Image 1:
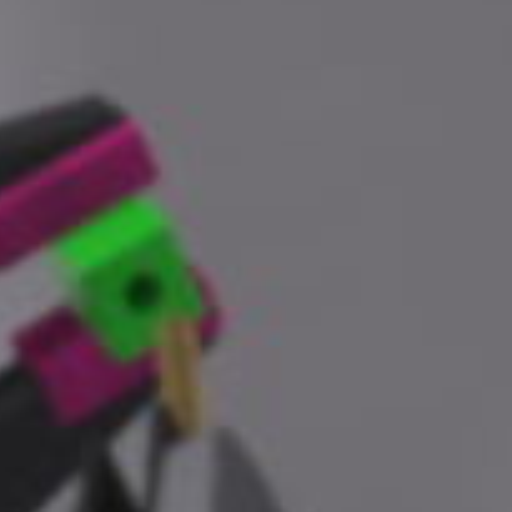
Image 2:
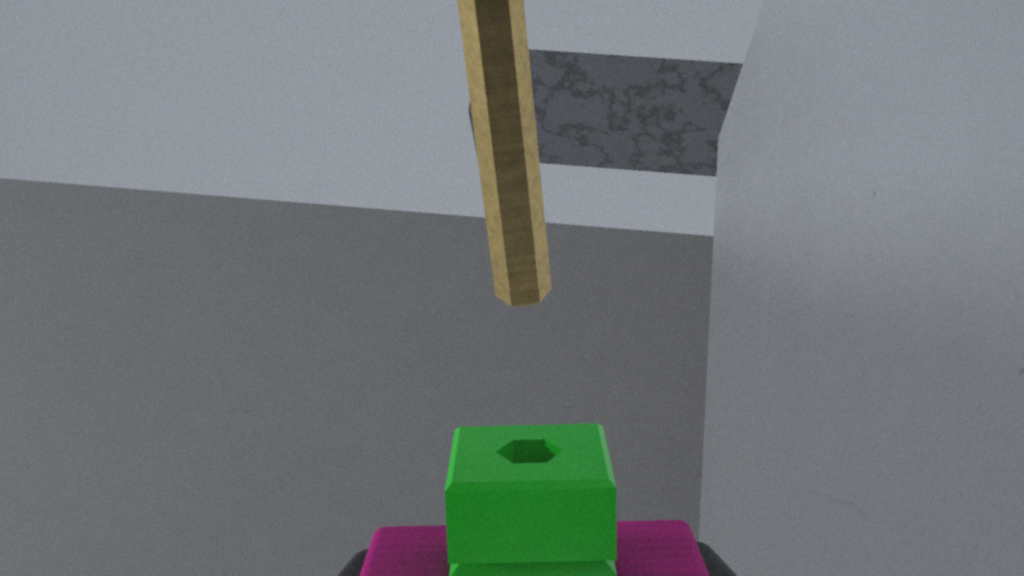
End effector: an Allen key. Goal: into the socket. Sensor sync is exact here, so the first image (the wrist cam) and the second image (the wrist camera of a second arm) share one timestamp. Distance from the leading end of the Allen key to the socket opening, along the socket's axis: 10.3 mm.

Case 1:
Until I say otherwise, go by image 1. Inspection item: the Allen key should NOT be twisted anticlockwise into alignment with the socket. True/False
True
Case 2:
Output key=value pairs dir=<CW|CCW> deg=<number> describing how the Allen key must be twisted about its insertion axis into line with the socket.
dir=CW deg=4
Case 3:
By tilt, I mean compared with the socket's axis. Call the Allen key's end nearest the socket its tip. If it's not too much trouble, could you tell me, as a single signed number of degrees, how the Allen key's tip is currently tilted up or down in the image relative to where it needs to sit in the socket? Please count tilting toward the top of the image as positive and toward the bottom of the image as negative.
+2°
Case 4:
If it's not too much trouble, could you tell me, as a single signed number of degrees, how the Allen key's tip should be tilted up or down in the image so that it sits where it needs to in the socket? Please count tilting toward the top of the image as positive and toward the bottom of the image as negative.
-2°
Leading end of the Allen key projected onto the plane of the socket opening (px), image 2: [528, 452]
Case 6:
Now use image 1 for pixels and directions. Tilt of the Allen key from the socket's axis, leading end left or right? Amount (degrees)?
Right, 16°
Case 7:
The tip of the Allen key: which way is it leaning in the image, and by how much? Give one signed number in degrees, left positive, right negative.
-16°
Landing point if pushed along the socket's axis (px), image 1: [140, 293]
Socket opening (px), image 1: [143, 292]
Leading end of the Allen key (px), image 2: [523, 295]
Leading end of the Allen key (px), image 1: [175, 329]
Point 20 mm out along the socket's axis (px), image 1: [215, 366]
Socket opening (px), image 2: [529, 450]
